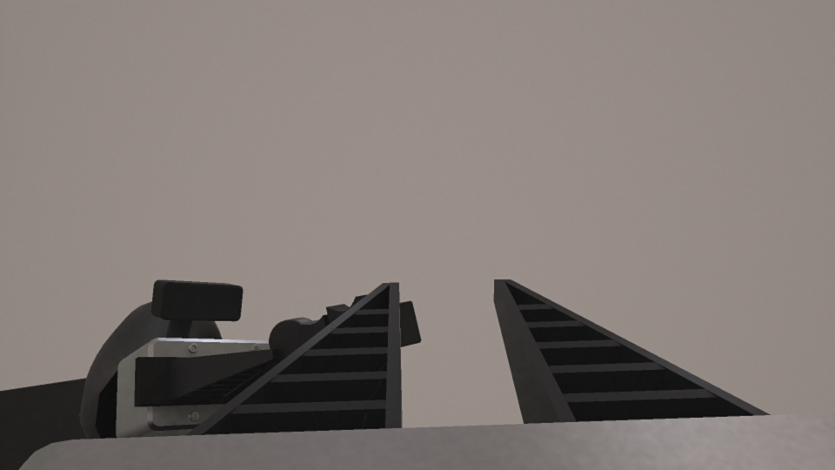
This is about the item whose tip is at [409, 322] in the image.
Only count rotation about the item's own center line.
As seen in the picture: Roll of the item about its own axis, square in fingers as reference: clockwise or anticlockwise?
anticlockwise
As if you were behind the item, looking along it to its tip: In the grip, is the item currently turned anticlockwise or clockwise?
clockwise
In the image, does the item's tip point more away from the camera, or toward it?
toward
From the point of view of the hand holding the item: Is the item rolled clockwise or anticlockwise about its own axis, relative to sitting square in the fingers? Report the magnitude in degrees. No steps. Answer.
11.9° clockwise
